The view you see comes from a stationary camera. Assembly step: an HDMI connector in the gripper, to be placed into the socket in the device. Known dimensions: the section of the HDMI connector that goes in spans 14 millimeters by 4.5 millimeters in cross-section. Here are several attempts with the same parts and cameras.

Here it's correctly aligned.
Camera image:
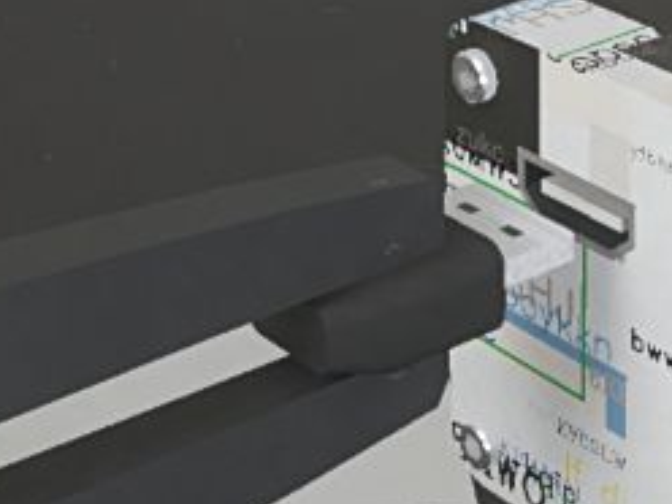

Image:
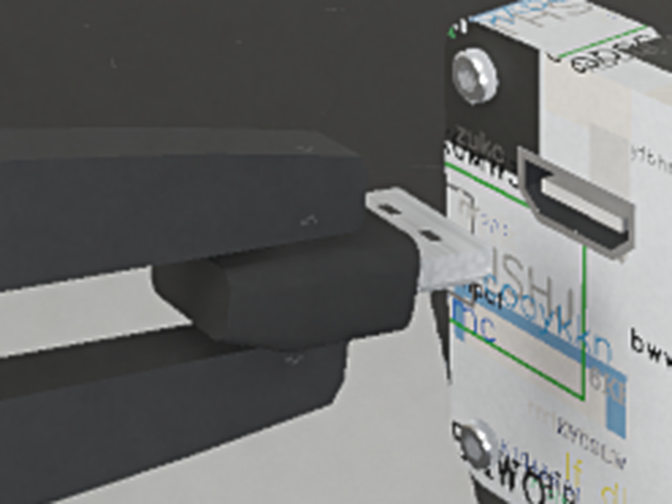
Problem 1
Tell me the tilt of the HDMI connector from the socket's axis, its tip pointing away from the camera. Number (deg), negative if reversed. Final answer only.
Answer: 5

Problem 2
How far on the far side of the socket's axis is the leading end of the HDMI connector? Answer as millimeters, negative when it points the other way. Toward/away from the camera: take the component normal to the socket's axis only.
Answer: -0.8

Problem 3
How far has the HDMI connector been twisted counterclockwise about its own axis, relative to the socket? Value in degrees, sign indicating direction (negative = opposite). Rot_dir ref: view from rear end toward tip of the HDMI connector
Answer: -2

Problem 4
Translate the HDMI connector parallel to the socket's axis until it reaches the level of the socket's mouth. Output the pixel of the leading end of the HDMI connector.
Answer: [573, 188]

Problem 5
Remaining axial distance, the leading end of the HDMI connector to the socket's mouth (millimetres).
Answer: 15.7 mm

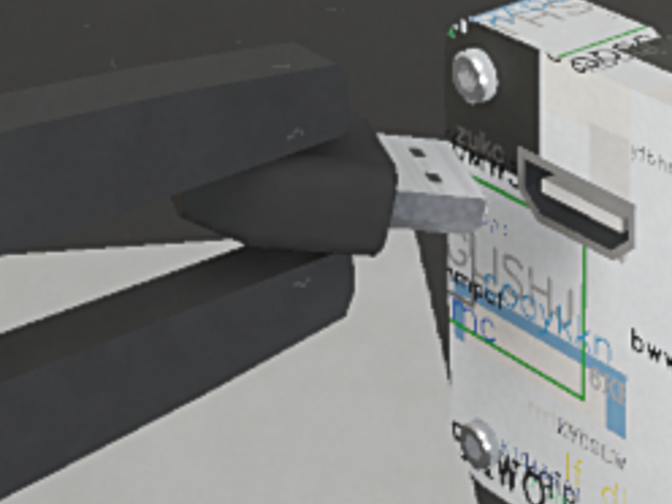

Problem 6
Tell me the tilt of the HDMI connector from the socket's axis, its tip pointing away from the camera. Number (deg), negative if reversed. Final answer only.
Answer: -13

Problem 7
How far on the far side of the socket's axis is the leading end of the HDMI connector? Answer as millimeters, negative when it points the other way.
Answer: 0.8

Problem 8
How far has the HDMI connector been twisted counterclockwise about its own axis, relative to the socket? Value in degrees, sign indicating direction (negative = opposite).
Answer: -1

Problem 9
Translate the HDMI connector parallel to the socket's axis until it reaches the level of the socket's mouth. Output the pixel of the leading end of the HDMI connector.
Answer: [550, 159]

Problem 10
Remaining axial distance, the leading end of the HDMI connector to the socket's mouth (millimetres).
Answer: 10.6 mm

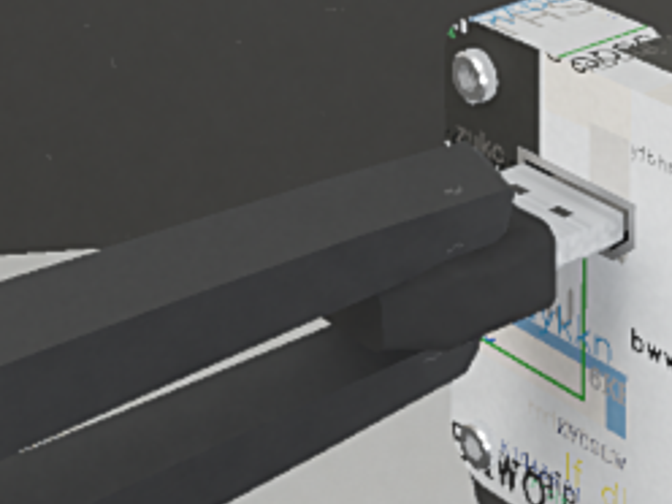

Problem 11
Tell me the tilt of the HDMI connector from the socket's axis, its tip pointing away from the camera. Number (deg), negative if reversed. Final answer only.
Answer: 0

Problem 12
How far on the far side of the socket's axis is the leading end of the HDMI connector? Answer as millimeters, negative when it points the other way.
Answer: 0.0

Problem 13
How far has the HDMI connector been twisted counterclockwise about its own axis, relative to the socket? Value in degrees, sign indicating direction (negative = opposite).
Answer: 0

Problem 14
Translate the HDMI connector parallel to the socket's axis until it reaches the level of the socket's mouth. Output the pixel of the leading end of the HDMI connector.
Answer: [574, 208]

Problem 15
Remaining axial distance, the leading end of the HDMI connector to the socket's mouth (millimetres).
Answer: 0.2 mm

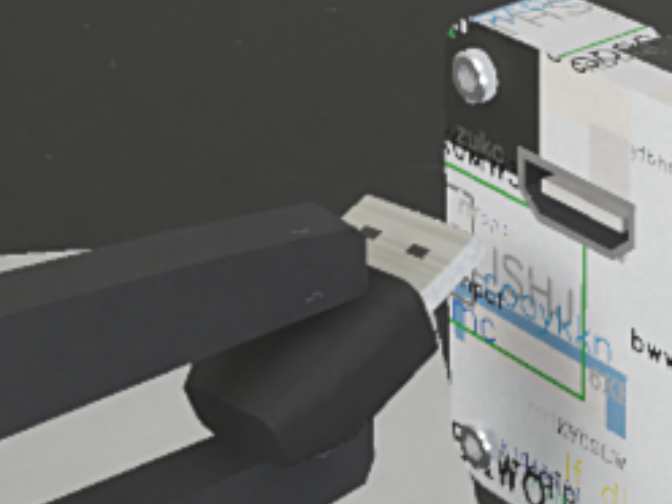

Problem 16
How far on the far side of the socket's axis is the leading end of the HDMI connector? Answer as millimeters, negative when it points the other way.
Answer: 5.0

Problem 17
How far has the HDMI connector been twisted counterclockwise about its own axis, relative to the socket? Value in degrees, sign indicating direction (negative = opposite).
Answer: 0

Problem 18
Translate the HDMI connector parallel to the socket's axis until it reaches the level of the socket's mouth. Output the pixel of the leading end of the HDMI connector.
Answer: [534, 189]

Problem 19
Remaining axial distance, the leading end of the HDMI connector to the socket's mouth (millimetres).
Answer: 13.0 mm

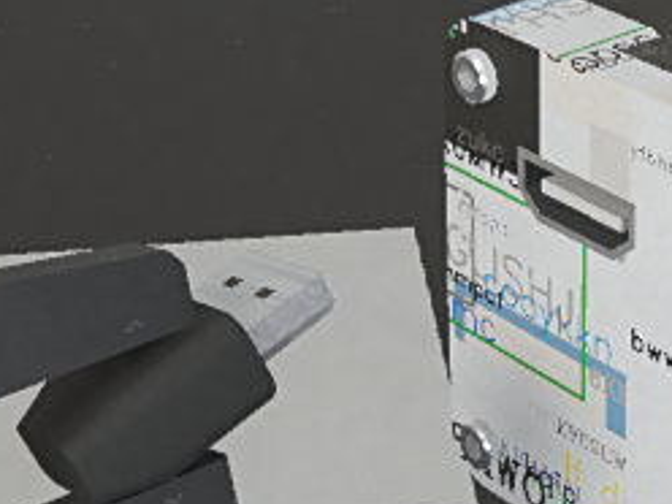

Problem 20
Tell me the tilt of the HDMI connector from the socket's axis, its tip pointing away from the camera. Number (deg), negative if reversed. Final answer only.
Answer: -11

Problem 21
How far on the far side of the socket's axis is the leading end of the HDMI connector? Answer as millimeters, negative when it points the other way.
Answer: 4.0

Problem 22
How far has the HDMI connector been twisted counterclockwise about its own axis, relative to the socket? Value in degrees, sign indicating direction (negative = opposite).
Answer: 16

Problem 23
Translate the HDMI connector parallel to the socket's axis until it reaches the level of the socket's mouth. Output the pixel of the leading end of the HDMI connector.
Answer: [540, 186]

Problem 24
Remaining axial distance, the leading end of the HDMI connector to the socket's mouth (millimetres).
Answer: 28.8 mm

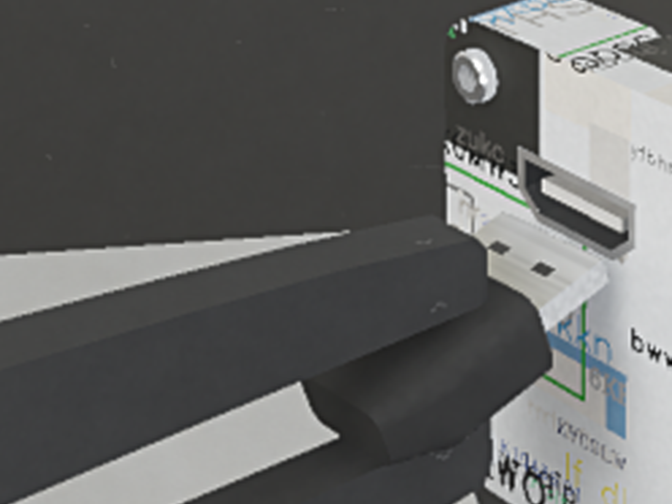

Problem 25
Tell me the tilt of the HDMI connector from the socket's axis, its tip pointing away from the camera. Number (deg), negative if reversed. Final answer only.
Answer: -9

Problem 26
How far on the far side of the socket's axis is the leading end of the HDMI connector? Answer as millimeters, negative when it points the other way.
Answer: 2.6

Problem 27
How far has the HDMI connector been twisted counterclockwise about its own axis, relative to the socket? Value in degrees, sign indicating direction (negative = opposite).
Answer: 1

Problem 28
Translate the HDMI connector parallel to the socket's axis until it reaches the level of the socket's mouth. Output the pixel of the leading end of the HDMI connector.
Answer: [572, 245]

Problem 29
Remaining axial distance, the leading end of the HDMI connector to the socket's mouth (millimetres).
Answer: 1.8 mm

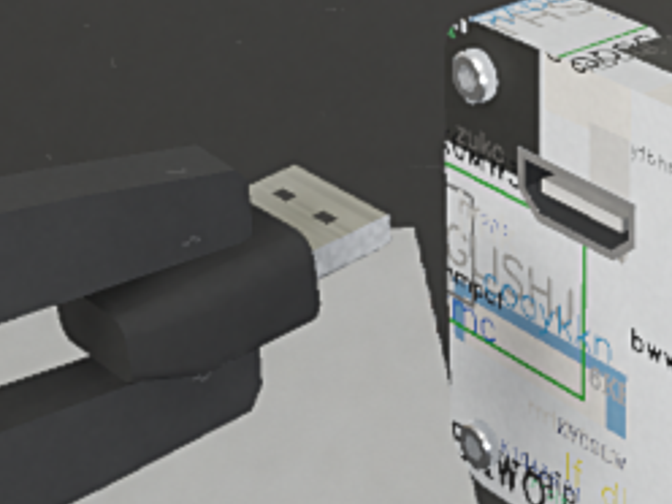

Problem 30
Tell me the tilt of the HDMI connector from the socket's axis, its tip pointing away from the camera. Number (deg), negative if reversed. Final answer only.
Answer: -2

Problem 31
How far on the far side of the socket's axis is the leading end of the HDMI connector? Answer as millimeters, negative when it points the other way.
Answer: 3.3

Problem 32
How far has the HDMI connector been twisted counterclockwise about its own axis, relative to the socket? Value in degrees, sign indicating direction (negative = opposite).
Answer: 1

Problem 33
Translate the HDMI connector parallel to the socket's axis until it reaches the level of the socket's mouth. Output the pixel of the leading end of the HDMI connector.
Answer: [527, 142]

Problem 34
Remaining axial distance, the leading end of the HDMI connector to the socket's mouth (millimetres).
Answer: 21.9 mm
